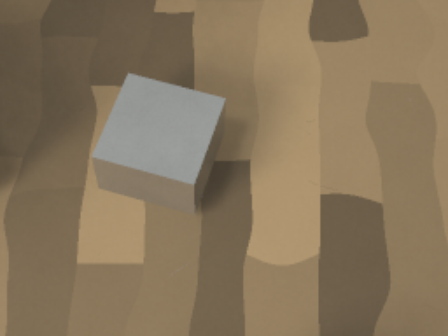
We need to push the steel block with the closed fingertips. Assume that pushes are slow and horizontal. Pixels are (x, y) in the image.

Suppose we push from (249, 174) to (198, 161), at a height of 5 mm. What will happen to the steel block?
It slides along with almost no turn.
